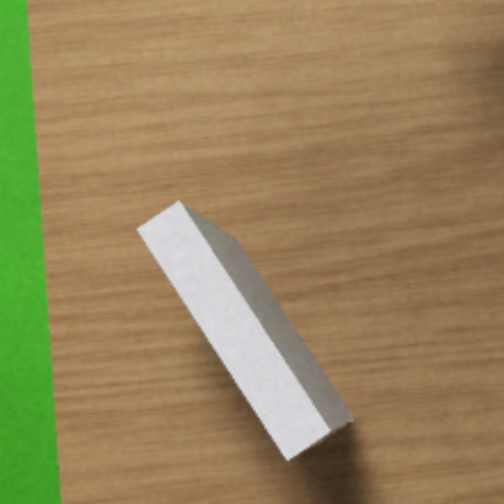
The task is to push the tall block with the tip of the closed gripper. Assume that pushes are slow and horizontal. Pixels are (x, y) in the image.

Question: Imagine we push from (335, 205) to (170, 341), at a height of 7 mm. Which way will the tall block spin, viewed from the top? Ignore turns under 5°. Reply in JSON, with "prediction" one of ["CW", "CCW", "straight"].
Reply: {"prediction": "CCW"}
